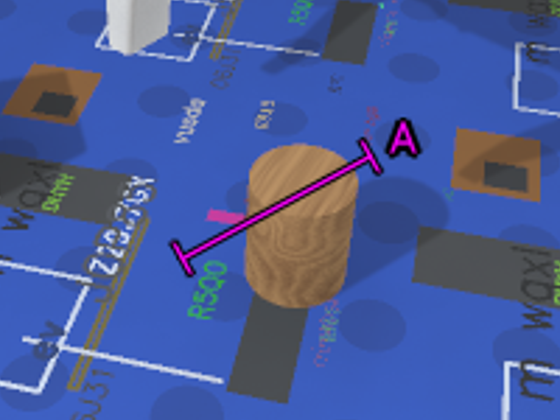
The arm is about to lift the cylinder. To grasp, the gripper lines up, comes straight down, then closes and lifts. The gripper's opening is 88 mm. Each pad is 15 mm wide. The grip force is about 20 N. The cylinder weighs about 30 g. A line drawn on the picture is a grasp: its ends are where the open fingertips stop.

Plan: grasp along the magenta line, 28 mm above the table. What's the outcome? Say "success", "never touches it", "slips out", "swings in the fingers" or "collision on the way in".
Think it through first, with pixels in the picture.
Open fingertips: (182, 258) and (370, 156)
Way in: clear.
The fingers overlap it by 17 mm from their tips.
Width at the pads: 36 mm
Once gripped, the pads press on it about 10° from head-on.
Weight: about 30 g
Center of mass: (298, 226), 8 mm horizontally from the middle of where it's gripped
The pads can hold that.
Answer: success
